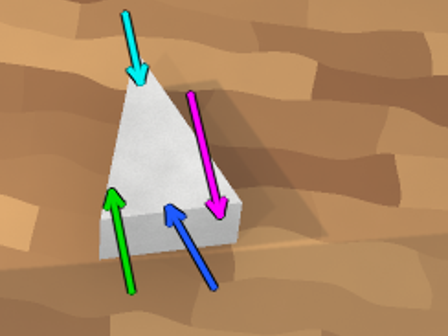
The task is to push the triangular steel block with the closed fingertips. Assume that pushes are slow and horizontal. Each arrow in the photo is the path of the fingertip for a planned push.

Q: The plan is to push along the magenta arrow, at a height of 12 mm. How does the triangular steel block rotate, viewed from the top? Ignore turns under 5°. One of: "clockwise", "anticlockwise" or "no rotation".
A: clockwise
